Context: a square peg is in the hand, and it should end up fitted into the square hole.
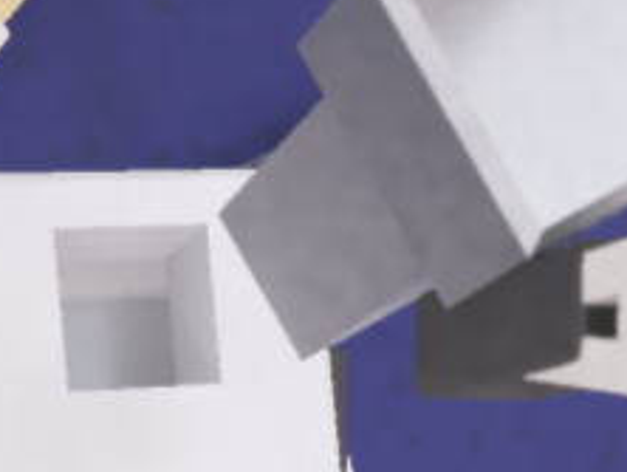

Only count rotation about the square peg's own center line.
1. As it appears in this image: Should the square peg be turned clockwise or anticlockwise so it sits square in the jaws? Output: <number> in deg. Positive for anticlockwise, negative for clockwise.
-28
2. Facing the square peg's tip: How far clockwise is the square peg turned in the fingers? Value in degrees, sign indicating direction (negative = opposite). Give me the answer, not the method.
28
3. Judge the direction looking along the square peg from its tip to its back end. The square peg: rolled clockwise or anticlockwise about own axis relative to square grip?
Clockwise
